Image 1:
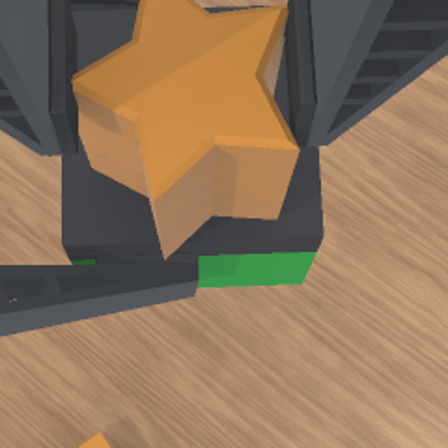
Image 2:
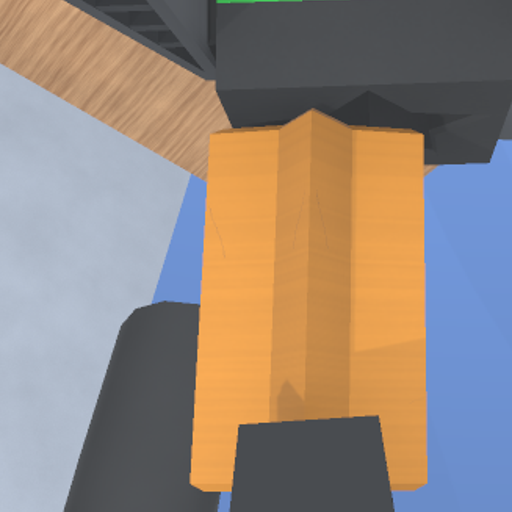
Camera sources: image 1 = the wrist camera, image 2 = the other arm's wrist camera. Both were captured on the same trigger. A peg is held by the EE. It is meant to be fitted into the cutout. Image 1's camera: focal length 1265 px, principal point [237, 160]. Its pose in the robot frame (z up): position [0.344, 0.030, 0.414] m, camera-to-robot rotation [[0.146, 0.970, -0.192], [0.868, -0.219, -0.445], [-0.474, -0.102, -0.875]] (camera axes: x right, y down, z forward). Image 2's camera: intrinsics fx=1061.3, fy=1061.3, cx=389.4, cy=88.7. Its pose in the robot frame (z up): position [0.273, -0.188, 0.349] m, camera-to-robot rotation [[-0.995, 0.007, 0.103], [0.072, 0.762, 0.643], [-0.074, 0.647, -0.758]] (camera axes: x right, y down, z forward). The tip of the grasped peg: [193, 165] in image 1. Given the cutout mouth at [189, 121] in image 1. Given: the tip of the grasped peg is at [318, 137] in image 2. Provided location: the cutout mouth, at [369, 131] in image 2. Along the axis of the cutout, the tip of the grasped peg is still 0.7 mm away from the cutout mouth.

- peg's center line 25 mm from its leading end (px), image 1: [192, 129]
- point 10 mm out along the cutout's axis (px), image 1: [189, 104]
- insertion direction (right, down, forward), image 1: [-0.03, 0.26, 0.96]
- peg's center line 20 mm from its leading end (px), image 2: [316, 262]
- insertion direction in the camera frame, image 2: [-0.04, -0.94, 0.33]
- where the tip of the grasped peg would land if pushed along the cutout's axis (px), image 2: [318, 133]
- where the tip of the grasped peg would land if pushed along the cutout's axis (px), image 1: [193, 166]
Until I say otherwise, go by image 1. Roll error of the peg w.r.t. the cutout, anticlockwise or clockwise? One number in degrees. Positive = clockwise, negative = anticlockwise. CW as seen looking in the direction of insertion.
0
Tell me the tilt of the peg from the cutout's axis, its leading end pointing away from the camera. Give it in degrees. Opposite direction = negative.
2
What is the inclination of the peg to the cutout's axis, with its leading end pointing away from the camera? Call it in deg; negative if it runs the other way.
2
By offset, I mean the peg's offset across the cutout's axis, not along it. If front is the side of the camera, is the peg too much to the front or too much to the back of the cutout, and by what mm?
Too much to the front, 8.2 mm.
